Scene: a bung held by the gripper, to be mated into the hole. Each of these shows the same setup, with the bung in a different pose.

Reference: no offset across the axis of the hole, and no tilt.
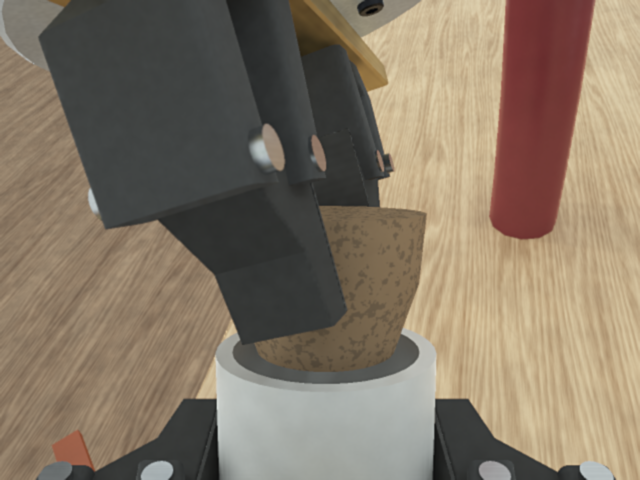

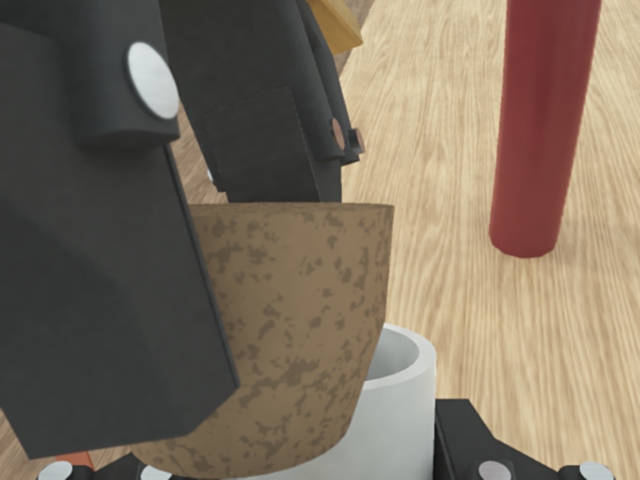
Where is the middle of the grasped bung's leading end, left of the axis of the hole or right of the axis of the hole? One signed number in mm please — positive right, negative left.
-11.3
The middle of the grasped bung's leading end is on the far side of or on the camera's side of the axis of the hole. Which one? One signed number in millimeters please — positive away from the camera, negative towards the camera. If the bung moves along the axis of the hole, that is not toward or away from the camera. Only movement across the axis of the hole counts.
-32.2
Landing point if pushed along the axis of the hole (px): [243, 445]
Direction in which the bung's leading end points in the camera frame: [0.01, 0.99, 0.11]
